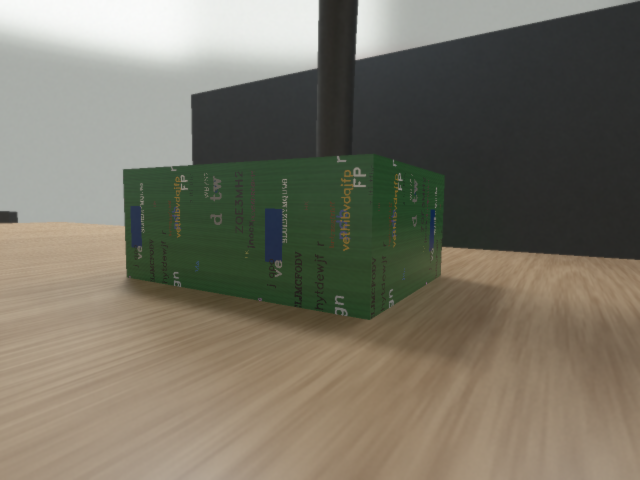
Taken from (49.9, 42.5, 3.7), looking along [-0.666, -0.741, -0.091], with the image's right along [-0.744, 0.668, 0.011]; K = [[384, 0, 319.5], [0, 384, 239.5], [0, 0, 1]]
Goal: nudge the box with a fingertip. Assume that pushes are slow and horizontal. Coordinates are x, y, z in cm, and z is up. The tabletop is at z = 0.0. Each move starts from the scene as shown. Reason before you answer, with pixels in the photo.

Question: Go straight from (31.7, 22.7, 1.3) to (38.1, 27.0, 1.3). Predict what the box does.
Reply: Center of mass: (289, 225)
Path: (323, 239) to (288, 252)
The line of the push goes through the center of mass.
That leaves almost no lever to turn it.
Answer: It slides along with almost no turn.

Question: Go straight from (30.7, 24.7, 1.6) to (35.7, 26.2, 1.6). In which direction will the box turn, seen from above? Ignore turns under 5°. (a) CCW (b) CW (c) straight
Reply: Center of mass: (289, 225)
Path: (354, 236) to (313, 242)
The line of the push goes through the center of mass.
That leaves almost no lever to turn it.
Answer: c
